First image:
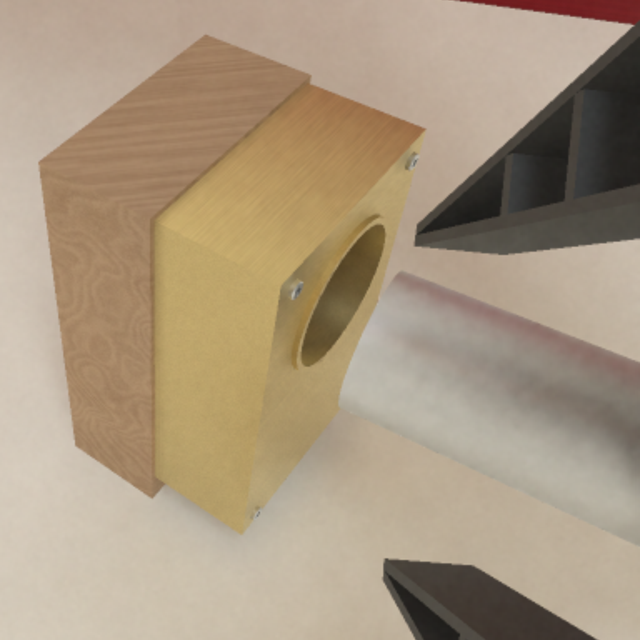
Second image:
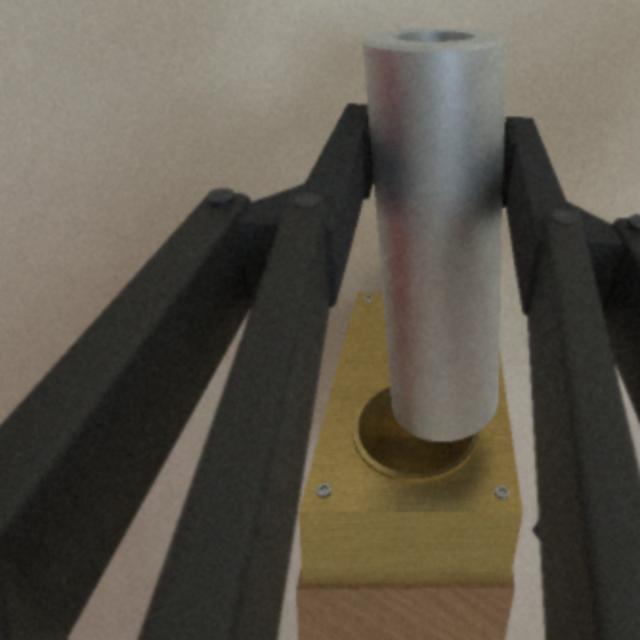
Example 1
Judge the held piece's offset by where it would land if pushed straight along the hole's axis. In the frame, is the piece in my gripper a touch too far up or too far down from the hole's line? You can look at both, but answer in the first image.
down
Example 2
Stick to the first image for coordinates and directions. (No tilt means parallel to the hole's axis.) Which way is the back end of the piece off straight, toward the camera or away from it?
Away from the camera, by 3°.
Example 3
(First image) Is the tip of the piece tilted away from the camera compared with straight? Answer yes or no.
no
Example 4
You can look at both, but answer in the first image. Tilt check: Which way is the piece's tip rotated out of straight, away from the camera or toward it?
The tip is rotated 3° toward the camera.
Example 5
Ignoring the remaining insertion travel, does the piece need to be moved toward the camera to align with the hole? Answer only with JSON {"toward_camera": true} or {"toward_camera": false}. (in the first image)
{"toward_camera": false}
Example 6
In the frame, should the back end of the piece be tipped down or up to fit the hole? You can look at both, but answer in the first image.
down
